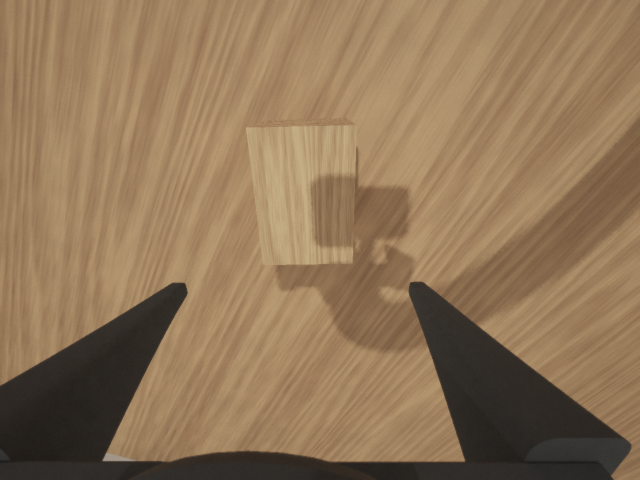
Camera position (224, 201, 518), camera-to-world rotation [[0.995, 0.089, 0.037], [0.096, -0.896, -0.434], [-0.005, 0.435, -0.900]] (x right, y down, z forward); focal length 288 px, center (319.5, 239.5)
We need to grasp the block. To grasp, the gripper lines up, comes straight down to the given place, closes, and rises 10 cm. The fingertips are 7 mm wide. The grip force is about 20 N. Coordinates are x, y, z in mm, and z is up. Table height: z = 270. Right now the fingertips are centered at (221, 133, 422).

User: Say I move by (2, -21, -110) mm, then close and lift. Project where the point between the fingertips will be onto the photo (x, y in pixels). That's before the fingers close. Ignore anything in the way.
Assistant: (308, 228)

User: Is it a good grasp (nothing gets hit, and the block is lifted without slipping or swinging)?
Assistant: Yes

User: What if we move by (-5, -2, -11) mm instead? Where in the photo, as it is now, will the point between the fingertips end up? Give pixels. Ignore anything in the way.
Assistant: (288, 275)

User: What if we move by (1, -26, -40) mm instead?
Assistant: (301, 284)

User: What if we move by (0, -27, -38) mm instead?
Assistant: (299, 287)

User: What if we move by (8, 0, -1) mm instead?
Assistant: (317, 287)
